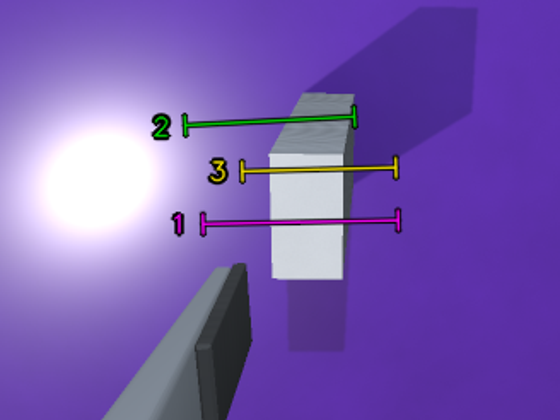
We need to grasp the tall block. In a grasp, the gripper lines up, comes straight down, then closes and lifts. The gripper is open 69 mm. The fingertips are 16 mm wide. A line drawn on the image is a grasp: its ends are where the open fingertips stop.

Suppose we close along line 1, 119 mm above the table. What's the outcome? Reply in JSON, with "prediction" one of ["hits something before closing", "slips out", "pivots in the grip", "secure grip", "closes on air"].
{"prediction": "closes on air"}
